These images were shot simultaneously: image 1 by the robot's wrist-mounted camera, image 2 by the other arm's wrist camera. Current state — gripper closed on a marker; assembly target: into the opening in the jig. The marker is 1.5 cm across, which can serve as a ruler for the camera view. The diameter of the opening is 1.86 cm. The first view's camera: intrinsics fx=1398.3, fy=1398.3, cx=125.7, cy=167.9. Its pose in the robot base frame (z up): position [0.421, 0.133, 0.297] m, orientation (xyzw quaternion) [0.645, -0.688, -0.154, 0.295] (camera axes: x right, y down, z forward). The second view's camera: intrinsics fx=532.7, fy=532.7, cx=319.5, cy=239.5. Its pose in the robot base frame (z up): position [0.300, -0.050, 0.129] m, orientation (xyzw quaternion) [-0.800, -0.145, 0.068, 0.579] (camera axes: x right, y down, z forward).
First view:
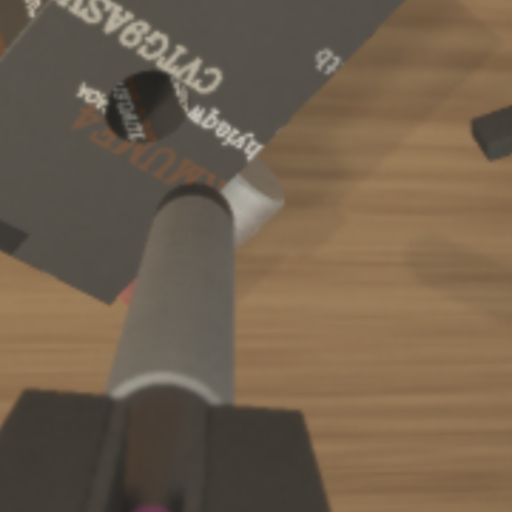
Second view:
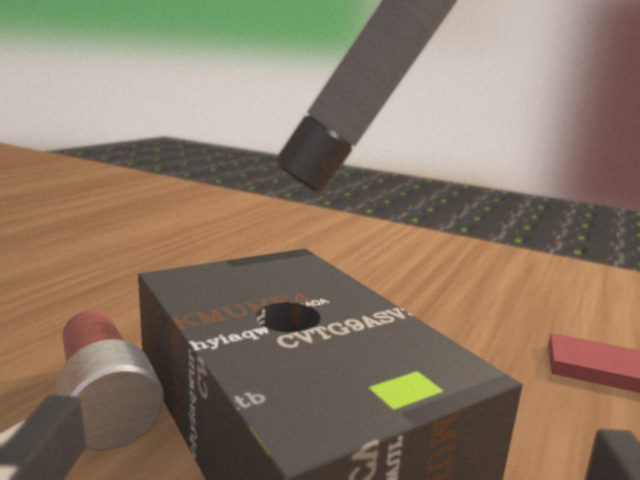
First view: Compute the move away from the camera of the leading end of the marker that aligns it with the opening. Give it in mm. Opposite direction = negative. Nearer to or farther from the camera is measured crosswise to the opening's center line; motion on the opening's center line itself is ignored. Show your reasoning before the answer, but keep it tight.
The first view: leading end at (194, 220), opening at (147, 107)
The second view: leading end at (297, 178), opening at (288, 316)
Let g be the gap along the axis, d the offset away from the first view's camera, and s the offset to the right in the first view
s ≈ 0.4 mm
In the first view it looks 23.1 mm out along the axis: 0.6 g + 0.8 d = 23.1
In the second view it looks 35.2 mm out along the axis: 0.89 g + 0.01 d - 0.45 s = 35.2
Solving: g = 39.8 mm, d = -0.9 mm
Answer: +0.9
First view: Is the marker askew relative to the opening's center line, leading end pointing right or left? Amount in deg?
Right, 6°
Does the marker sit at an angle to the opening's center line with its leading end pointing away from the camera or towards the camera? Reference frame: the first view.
Away
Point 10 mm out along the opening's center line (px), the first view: (158, 134)
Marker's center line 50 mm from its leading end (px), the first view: (185, 285)
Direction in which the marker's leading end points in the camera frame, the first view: [0.08, -0.16, 0.98]
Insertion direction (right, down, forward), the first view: [-0.21, -0.59, 0.78]
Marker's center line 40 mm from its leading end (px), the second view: (390, 43)
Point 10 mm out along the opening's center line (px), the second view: (289, 283)
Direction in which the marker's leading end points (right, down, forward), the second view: [-0.57, 0.80, 0.17]
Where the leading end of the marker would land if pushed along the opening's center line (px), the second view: (291, 317)
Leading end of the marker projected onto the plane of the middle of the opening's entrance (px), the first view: (148, 103)
